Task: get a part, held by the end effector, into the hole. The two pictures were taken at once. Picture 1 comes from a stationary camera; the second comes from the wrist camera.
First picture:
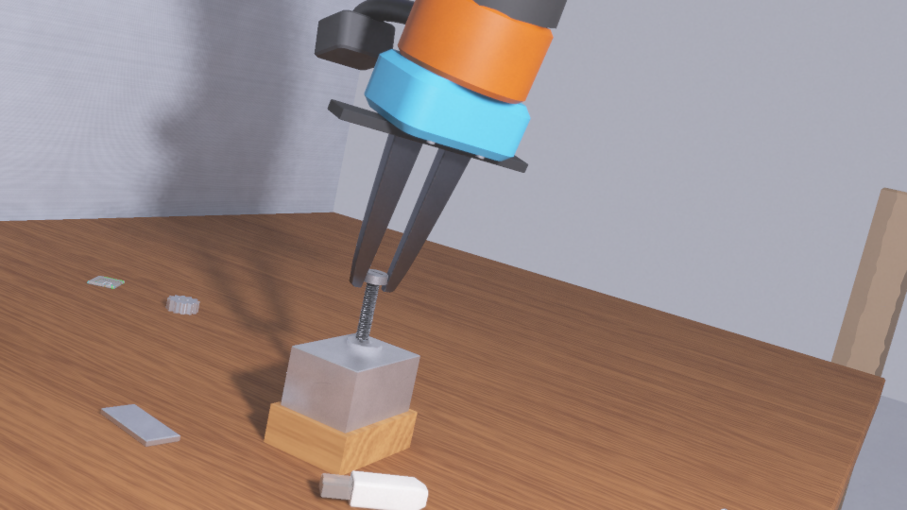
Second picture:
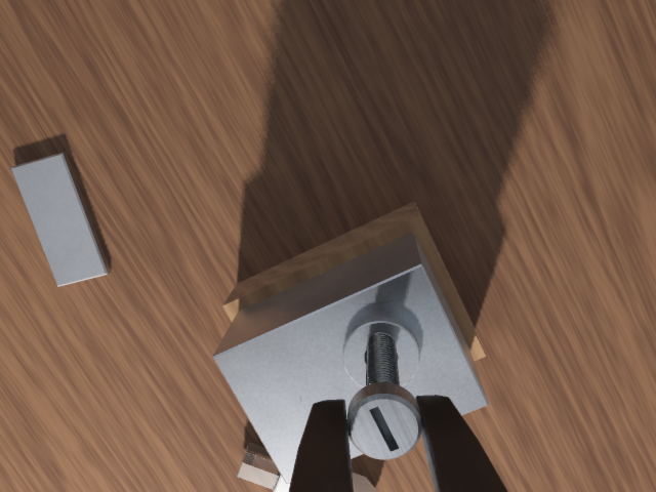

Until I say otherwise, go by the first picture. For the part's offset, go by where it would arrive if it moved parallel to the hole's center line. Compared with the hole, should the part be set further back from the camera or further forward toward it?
Further forward
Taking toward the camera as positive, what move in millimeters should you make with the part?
3 mm
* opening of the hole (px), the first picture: (364, 341)
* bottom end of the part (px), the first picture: (361, 338)
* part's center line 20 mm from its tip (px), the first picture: (368, 305)
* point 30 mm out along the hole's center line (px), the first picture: (375, 291)
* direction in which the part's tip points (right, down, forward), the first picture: [-0.21, 0.96, 0.17]
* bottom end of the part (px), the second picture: (381, 345)
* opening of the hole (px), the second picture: (381, 357)
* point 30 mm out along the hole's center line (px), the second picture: (383, 418)
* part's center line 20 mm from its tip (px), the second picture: (382, 381)
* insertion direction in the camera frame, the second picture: [0.07, -0.26, 0.96]
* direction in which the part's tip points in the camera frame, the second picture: [0.07, -0.26, 0.96]
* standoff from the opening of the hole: 0 mm
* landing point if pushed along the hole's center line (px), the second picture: (381, 344)
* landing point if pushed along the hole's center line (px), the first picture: (361, 339)
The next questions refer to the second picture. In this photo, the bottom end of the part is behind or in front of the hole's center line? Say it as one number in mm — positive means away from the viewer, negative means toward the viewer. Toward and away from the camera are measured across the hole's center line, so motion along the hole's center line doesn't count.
-4
